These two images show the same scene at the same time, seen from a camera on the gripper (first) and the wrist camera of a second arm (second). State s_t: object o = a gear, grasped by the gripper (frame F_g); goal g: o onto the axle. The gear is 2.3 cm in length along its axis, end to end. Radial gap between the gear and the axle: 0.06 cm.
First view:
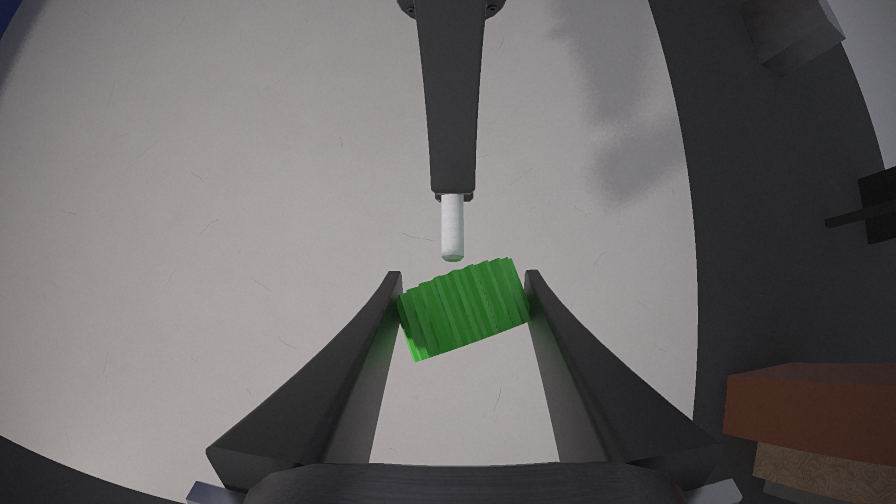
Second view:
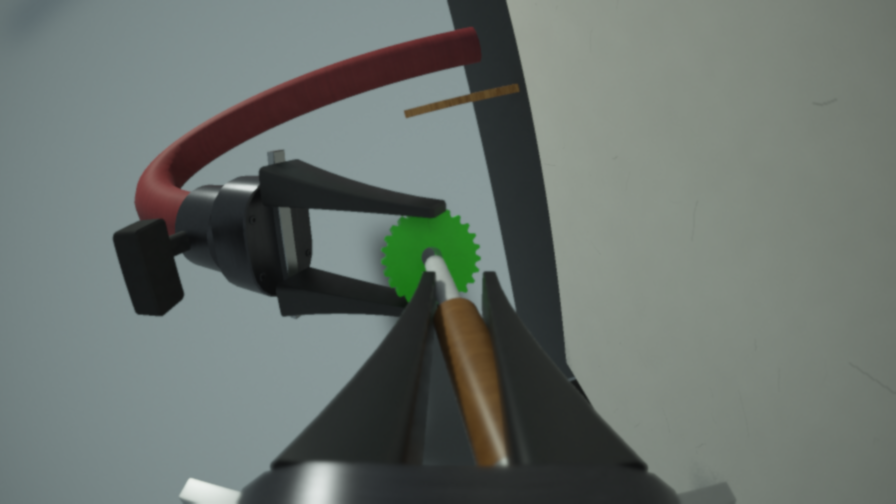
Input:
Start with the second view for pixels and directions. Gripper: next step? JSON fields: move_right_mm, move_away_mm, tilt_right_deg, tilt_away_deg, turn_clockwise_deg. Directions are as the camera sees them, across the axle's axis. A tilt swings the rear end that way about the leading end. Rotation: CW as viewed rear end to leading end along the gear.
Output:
{"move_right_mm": 0.0, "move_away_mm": -0.1, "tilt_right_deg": 7, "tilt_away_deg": -18, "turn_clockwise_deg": 0}
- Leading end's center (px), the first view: (453, 282)
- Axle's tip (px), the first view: (452, 260)
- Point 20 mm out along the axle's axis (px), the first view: (452, 313)
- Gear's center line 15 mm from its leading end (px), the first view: (466, 320)
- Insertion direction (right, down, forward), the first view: [0.00, -0.98, 0.21]
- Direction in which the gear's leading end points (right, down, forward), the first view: [-0.33, -0.92, 0.22]
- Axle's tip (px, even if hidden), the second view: (434, 263)
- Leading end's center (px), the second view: (432, 257)
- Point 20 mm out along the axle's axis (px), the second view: (428, 248)
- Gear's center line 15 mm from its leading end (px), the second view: (427, 256)
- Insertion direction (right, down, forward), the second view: [0.18, 0.34, -0.92]
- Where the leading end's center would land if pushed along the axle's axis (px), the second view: (434, 263)
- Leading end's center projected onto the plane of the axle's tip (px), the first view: (453, 260)
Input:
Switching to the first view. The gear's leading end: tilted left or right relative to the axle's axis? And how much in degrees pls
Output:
19° left
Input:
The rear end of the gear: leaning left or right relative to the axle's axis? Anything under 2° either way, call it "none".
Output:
Right
